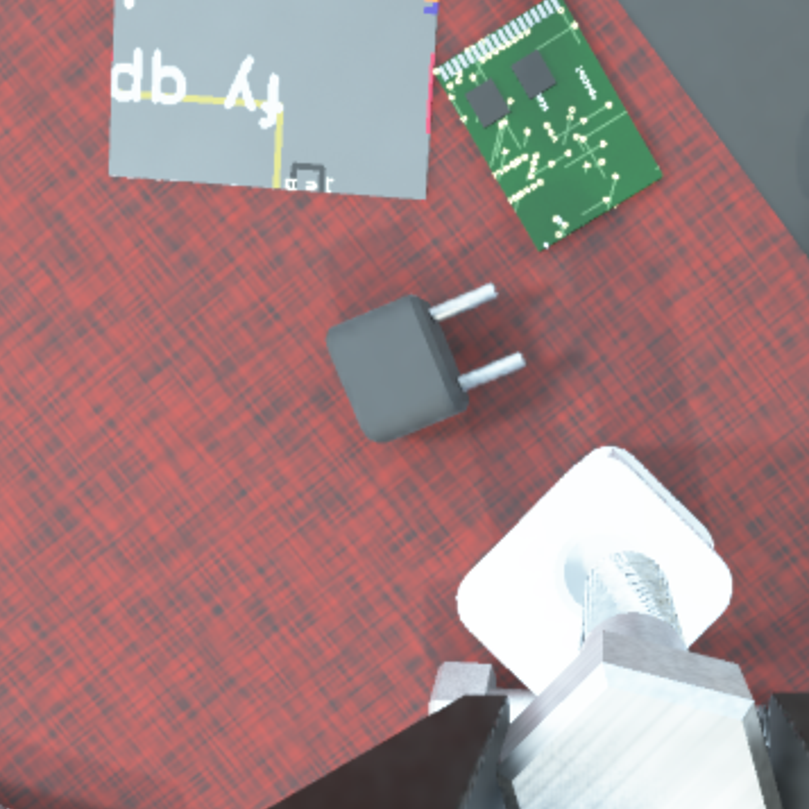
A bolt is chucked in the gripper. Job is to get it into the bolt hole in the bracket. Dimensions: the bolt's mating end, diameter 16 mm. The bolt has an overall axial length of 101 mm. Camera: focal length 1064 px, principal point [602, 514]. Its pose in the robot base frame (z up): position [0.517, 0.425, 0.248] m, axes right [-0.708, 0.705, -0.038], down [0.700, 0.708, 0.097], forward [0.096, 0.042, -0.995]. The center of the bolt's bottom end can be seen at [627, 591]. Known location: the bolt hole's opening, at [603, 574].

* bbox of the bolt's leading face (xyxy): [588, 552, 666, 628]
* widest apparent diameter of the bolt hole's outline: 82 px
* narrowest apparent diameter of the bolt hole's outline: 80 px
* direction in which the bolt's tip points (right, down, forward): [0.01, -0.13, 0.99]
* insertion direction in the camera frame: [0.04, -0.10, 0.99]
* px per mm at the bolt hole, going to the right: 4.7

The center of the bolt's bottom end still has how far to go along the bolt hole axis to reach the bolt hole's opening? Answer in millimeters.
Unclear from nearly end-on: probably 17 to 41 mm. A side view would settle it.
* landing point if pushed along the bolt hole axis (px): [629, 567]

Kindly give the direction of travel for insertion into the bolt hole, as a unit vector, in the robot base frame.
[0.00, 0.00, -1.00]

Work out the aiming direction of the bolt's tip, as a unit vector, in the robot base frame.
[0.00, -0.05, -1.00]

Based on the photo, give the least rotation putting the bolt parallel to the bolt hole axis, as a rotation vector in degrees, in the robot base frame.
[3, 0, 0]

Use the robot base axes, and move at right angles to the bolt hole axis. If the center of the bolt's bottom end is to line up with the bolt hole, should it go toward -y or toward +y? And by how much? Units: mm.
-y, 2.9 mm

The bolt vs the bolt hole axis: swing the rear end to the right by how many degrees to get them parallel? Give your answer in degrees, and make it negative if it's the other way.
-2

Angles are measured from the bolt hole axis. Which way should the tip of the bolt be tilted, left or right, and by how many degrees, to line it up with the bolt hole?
Right, 2 degrees

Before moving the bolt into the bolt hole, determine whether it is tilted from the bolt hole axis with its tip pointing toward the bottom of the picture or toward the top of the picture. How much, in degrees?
up, 2°

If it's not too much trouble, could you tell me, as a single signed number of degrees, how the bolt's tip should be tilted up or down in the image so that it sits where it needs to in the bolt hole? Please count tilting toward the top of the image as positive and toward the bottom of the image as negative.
-2°

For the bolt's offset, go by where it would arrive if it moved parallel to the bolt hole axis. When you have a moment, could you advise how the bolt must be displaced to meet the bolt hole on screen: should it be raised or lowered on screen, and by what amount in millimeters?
Lowered, 1.5 mm
